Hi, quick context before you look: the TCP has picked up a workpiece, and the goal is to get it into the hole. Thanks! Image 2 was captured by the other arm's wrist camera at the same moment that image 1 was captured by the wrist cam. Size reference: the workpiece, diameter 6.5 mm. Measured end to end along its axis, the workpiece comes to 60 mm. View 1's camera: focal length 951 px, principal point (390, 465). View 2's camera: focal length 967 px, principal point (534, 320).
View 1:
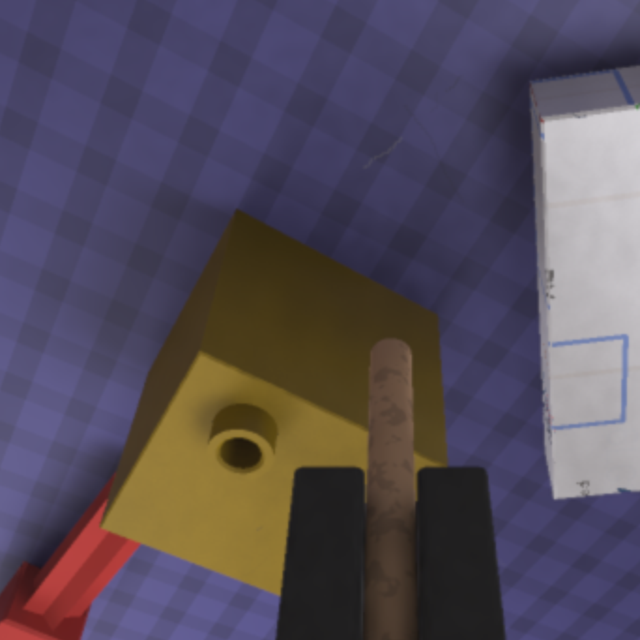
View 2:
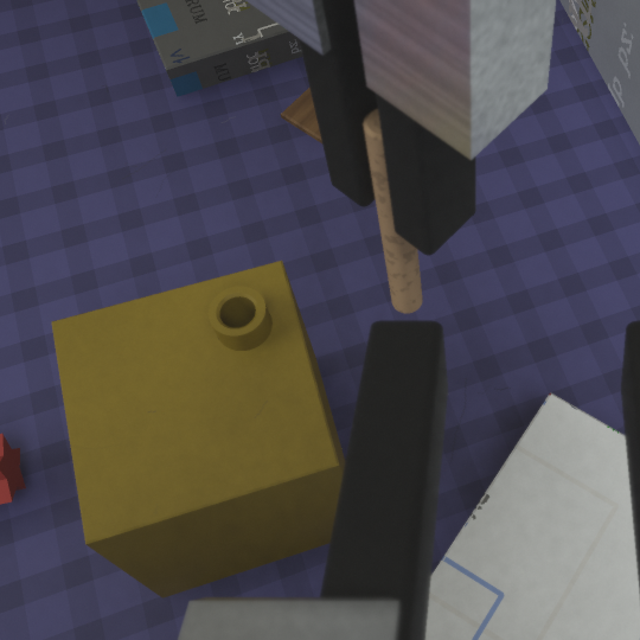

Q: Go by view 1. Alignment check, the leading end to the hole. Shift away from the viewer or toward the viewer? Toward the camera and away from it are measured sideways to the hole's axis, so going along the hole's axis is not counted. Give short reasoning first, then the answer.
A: View 1: leading end at (390, 353), hole at (240, 455)
View 2: leading end at (407, 301), hole at (237, 310)
Let g be the gap along the axis, d the offset away from view 1's camera, and s the offset to the right in view 1
s ≈ 23.3 mm
In view 1 it looks -20.0 mm out along the axis: 0.67 g + 0.74 d - 0.08 s = -20.0
In view 2 it looks 32.2 mm across the axis (right is positive): -0.97 d + 0.25 s = 32.2
Solving: g = 3.0 mm, d = -27.2 mm
Final answer: Away
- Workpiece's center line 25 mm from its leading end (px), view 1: (390, 458)
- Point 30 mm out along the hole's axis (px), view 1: (217, 584)
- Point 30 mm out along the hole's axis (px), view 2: (201, 234)
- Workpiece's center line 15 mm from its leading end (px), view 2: (402, 265)
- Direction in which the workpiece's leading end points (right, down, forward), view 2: [-0.06, 0.46, 0.89]
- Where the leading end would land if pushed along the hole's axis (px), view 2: (408, 307)
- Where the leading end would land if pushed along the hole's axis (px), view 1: (390, 343)
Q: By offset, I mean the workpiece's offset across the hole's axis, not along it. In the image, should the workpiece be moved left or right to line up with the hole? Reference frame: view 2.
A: Left
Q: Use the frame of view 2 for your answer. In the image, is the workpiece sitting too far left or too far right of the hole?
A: Right
